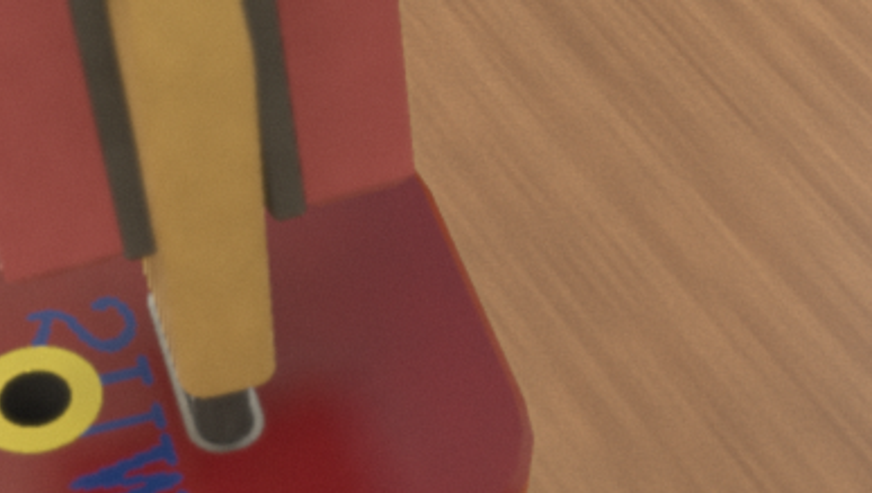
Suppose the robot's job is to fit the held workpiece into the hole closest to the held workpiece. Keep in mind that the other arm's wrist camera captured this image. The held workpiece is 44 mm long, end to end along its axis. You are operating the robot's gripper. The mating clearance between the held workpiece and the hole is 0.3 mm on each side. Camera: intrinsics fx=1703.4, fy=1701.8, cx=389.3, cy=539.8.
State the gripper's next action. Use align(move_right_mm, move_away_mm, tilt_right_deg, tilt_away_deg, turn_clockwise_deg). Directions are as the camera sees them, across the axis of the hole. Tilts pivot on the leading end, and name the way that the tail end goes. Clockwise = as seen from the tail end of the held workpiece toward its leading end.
align(0.0, 0.2, 0, 0, 0)
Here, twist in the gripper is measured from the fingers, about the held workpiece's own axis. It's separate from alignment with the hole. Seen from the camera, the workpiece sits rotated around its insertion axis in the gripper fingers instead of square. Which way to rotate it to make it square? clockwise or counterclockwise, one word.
counterclockwise
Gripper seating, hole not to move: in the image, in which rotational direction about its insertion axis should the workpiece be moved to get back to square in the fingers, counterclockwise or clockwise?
Counterclockwise
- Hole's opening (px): (204, 359)
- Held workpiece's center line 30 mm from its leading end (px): (167, 63)
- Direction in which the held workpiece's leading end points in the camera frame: [-0.01, 0.55, 0.83]
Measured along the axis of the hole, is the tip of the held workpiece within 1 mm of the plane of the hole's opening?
Yes
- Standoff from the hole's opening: 0.2 mm
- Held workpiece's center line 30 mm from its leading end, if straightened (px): (167, 63)
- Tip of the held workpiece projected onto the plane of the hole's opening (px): (205, 361)
